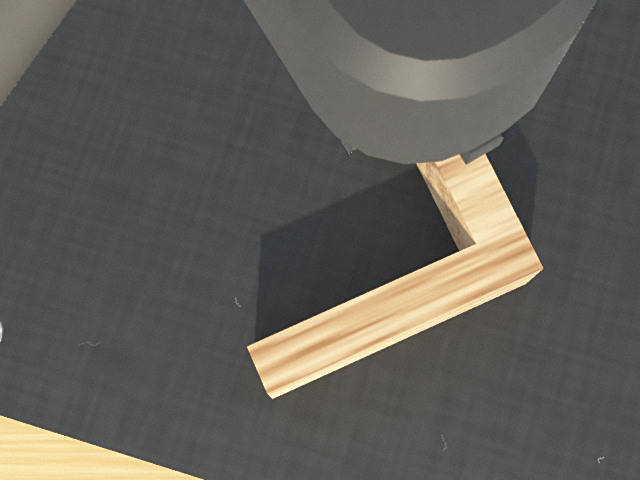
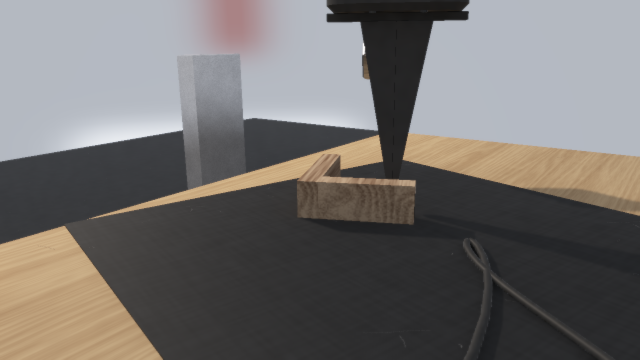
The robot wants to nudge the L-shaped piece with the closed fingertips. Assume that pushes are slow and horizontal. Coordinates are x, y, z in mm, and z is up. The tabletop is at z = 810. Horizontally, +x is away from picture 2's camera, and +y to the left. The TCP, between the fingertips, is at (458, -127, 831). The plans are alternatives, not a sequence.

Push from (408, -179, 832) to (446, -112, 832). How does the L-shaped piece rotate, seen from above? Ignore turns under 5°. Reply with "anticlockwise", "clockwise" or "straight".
straight

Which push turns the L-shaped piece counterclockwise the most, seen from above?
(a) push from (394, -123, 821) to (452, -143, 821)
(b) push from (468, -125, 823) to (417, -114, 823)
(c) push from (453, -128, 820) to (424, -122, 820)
(a)

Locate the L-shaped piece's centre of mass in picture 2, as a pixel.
(339, 189)

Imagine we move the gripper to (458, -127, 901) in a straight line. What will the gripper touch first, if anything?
Nothing

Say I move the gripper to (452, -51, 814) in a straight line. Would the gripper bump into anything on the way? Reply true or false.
true

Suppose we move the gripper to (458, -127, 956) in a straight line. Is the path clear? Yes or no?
Yes
